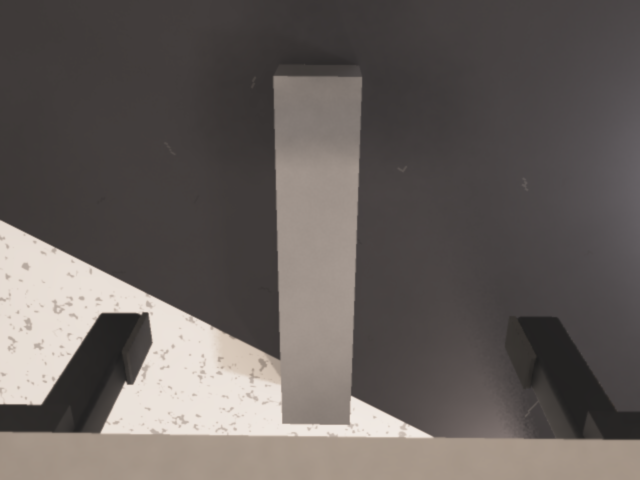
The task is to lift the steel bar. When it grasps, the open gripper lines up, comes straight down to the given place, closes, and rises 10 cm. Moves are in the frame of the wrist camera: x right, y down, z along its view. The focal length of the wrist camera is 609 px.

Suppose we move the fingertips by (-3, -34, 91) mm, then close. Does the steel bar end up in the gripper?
Yes.

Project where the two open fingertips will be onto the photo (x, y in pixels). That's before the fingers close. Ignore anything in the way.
(206, 209) and (428, 210)
